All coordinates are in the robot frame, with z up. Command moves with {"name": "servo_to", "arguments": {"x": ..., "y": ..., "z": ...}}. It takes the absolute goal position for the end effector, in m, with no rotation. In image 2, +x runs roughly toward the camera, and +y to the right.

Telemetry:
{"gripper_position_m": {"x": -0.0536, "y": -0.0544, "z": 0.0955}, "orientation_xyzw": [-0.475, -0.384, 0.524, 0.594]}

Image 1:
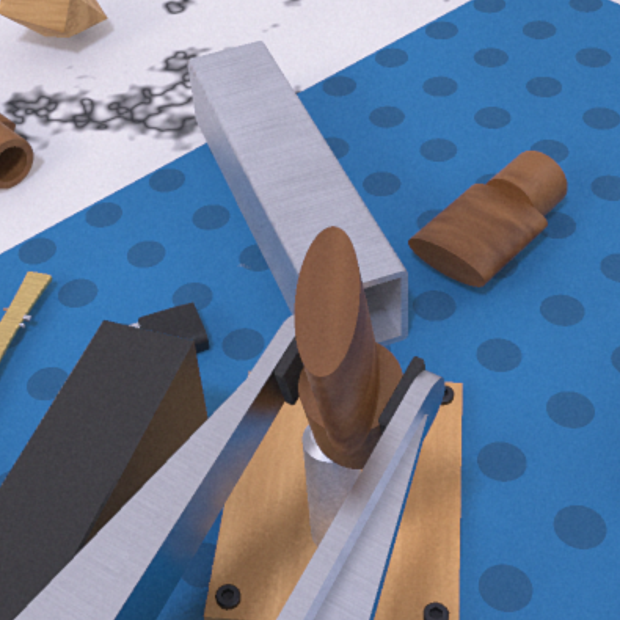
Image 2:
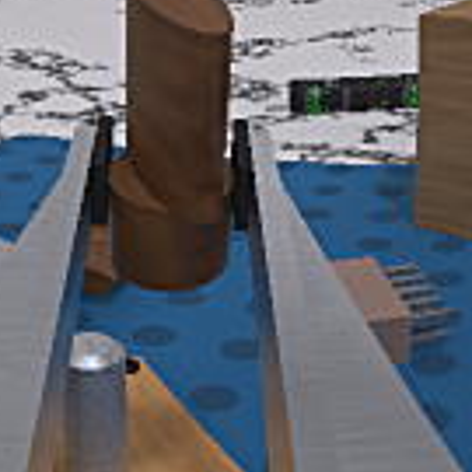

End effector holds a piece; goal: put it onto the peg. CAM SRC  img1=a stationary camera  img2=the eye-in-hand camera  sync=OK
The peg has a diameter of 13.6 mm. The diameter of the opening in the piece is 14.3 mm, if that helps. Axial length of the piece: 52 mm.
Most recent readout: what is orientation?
[-0.475, -0.384, 0.524, 0.594]
